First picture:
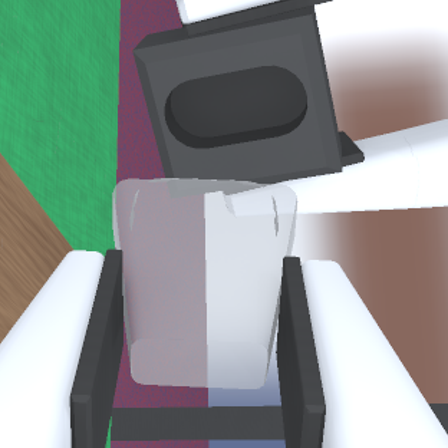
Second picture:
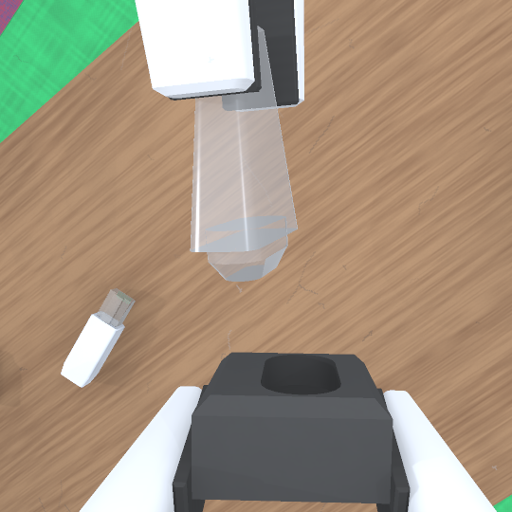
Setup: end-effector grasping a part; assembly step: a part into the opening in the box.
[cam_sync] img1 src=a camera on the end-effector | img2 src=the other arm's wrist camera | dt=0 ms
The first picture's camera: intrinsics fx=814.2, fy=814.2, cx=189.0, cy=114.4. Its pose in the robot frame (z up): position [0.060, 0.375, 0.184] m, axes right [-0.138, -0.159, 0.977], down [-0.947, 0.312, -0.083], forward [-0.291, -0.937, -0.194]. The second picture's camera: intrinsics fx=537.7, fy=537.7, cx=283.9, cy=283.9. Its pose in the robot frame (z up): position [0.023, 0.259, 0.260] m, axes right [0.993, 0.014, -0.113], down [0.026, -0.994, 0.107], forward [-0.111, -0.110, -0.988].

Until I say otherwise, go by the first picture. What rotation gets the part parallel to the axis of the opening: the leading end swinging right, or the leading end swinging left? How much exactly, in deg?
right, 8 degrees
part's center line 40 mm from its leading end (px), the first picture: x=199, y=344
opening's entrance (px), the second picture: x=300, y=371
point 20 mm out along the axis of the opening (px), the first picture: x=221, y=145
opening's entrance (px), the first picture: x=234, y=108
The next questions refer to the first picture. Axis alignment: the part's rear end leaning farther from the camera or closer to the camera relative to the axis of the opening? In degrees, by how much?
0 degrees
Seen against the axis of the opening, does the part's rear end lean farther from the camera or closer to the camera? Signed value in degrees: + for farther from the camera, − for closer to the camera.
0
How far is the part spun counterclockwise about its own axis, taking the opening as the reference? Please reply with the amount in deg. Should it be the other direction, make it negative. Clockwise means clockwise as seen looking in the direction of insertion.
-15
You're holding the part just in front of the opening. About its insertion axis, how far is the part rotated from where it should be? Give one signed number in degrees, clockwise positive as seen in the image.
+15°
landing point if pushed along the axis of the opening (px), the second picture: x=251, y=363
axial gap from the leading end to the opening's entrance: 17.7 mm
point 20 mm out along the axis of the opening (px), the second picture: x=302, y=263
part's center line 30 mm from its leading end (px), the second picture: x=239, y=107
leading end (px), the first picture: x=204, y=197
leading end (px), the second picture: x=252, y=272
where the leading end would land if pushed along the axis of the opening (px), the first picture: x=218, y=159
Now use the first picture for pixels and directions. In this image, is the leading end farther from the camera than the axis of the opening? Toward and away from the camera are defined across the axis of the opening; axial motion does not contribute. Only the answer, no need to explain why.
yes
